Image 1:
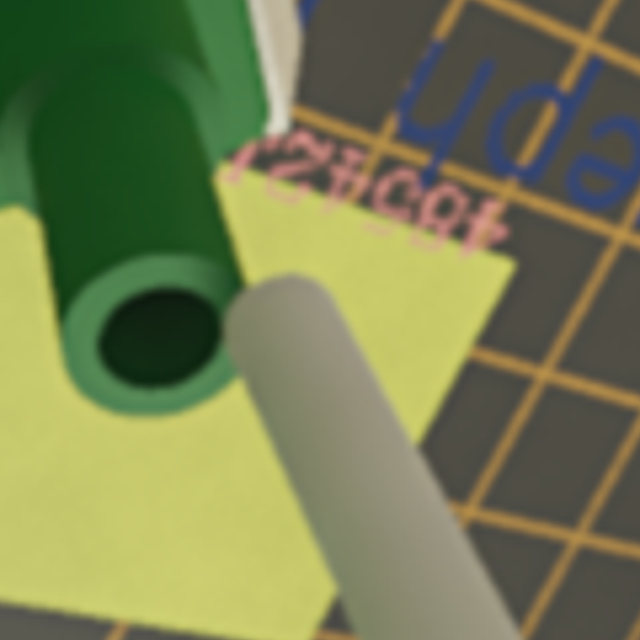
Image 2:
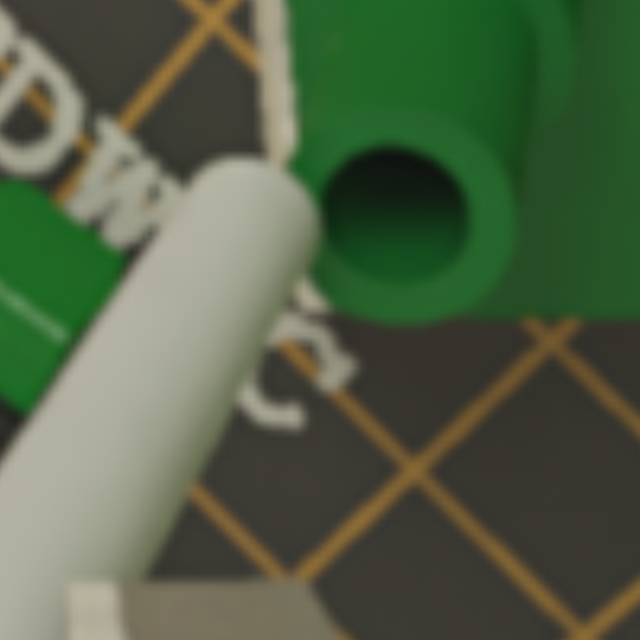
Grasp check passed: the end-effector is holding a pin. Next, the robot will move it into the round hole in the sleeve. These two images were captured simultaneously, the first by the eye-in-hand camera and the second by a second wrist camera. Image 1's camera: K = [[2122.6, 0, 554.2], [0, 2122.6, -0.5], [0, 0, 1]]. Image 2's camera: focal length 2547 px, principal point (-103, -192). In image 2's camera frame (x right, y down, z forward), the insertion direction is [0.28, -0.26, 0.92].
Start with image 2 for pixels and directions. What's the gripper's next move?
Tilt the pin's back end 5° to the right, pivoting on its tip. Move the pin 6.7 mm to the right and 2.3 mm toward the viewer. Then guide it straight in.
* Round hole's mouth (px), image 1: (160, 338)
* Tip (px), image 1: (280, 323)
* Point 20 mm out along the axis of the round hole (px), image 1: (213, 559)
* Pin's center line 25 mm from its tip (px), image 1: (415, 593)
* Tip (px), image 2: (249, 224)
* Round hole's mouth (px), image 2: (394, 215)
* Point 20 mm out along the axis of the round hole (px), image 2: (347, 404)
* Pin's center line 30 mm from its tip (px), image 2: (67, 527)
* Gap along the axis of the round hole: 1.6 mm
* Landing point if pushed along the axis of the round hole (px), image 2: (254, 211)
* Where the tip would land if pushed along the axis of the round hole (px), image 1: (275, 308)
